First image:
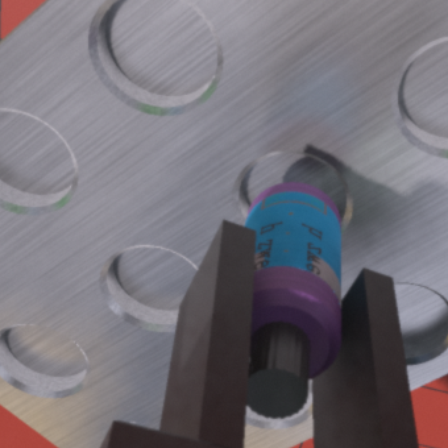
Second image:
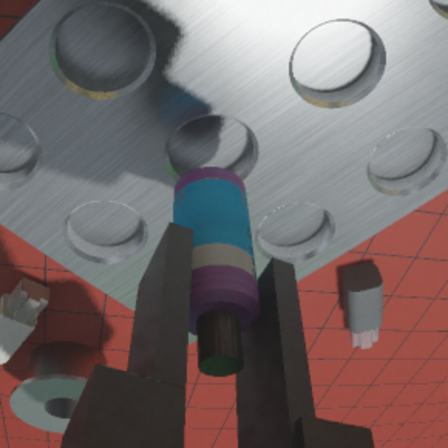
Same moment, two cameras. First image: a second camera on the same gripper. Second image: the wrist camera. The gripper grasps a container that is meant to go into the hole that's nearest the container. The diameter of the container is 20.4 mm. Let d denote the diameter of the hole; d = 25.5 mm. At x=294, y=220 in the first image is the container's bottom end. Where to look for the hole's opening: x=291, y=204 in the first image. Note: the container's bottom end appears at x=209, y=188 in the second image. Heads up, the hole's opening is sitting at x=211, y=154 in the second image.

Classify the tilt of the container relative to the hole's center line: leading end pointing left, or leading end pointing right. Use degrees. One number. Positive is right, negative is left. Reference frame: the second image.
3
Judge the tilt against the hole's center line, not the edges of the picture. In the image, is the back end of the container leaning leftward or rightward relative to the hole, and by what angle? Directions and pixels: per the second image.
Leftward, 3°
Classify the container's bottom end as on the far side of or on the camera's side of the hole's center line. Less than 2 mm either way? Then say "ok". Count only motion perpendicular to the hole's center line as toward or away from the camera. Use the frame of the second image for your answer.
far side
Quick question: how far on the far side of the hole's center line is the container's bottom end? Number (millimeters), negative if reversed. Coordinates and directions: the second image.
3.2
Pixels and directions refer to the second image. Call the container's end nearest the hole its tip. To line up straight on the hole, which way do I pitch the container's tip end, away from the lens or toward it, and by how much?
Away from the lens, 5°
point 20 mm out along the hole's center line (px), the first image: x=282, y=255
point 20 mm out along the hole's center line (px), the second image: x=218, y=198
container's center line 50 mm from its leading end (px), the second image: x=219, y=343
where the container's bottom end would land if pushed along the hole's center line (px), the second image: x=205, y=164
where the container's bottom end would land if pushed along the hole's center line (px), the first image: x=299, y=192
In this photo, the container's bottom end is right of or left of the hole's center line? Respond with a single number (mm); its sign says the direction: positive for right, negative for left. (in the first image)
1.2
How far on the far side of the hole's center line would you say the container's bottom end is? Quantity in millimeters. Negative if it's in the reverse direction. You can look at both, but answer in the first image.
-3.6
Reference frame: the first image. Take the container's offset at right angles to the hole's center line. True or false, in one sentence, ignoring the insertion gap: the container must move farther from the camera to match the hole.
True, it must move farther from the camera.
